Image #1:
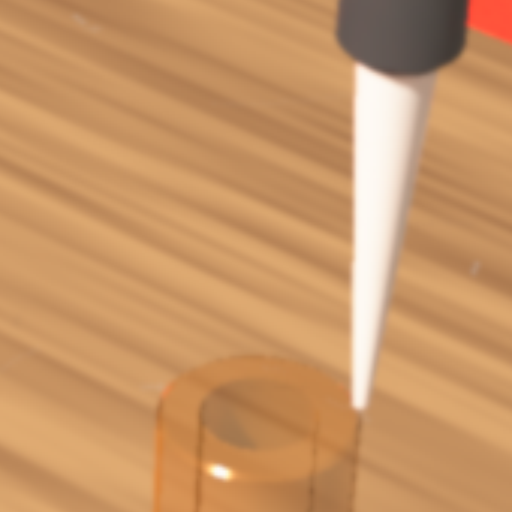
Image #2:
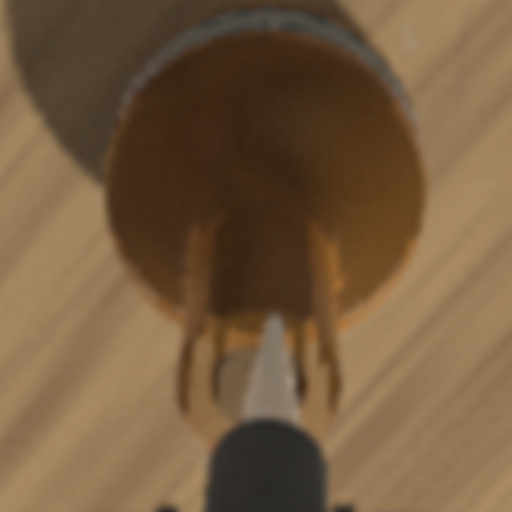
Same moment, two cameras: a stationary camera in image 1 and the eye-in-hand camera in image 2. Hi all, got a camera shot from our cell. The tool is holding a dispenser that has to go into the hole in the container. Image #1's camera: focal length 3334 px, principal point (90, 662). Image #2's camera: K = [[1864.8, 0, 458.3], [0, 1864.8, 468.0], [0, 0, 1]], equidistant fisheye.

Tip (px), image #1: (361, 403)
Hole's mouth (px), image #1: (259, 413)
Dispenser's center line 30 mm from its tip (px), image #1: (399, 48)
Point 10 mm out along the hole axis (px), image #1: (265, 304)
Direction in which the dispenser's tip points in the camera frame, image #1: [-0.03, 0.75, 0.66]
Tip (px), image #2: (274, 321)
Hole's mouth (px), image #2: (258, 387)
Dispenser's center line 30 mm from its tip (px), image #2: (267, 467)
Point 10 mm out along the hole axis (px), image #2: (257, 434)
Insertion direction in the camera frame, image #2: [-0.09, -0.45, 0.89]
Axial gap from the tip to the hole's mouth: 2.2 mm
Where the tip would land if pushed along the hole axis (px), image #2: (274, 312)
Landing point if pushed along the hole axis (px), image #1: (359, 427)

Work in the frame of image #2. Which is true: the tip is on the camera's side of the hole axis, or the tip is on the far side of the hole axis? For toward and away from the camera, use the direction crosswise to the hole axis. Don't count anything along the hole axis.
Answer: Camera's side

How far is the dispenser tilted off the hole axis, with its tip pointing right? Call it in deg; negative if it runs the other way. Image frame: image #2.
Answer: +1
